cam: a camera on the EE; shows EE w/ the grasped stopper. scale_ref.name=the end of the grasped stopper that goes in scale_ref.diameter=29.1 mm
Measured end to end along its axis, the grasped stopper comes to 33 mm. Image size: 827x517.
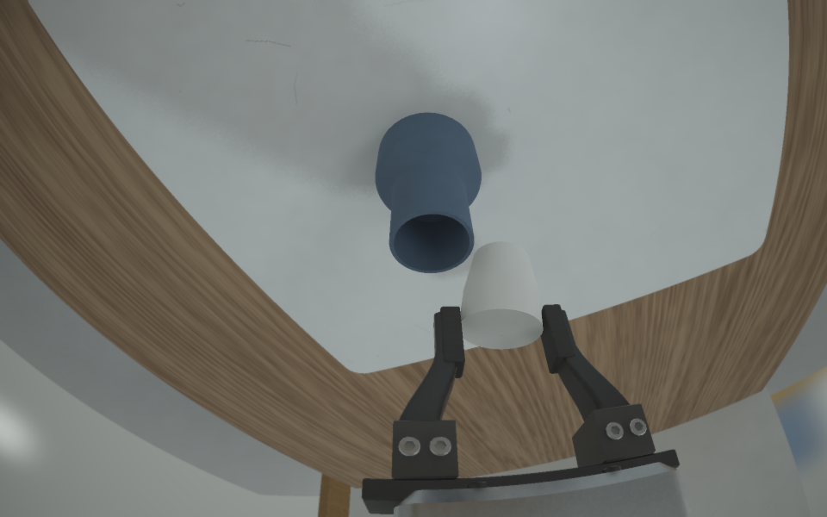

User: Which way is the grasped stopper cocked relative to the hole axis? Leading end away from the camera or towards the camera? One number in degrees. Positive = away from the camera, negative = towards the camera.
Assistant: -7

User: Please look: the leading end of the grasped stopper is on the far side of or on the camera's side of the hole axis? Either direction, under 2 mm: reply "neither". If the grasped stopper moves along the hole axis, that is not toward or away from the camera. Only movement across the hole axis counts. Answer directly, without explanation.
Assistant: Far side

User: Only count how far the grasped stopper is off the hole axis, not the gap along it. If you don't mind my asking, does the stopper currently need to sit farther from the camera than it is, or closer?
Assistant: closer
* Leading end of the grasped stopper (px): (501, 259)
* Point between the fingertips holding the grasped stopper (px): (500, 315)
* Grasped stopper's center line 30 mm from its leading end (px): (500, 324)
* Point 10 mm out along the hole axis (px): (432, 261)
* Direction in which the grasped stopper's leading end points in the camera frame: [0.13, -0.78, 0.61]
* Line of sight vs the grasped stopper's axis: 52°
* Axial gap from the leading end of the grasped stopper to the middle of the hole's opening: 2.3 mm
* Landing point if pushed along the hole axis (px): (500, 255)
